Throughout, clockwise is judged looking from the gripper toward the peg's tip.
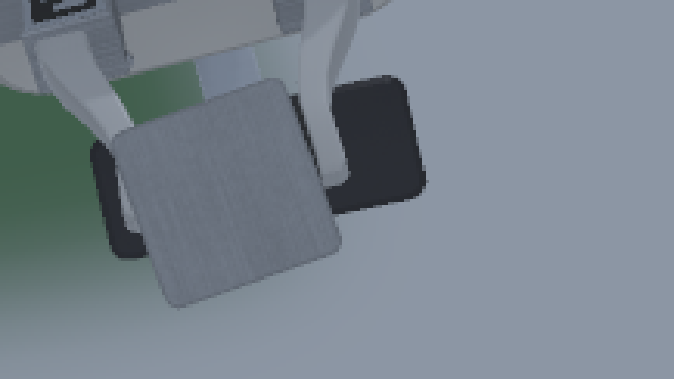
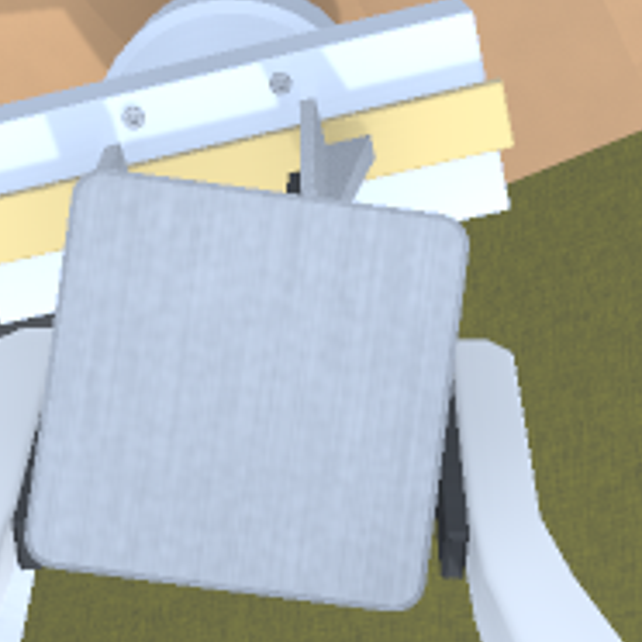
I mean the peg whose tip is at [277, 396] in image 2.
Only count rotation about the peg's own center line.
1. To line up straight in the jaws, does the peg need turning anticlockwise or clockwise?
anticlockwise
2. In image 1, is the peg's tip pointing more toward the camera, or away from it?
toward
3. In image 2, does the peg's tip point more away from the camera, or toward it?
away
